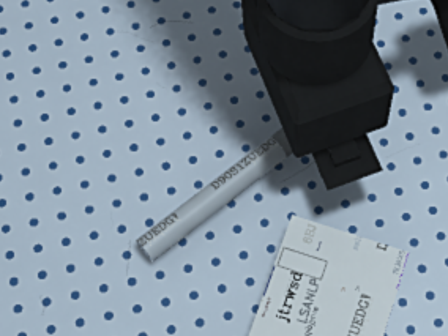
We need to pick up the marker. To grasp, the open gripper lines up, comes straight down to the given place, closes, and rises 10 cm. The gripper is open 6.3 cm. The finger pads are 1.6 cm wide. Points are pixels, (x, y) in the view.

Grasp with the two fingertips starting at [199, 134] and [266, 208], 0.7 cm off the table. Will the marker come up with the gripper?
Yes.
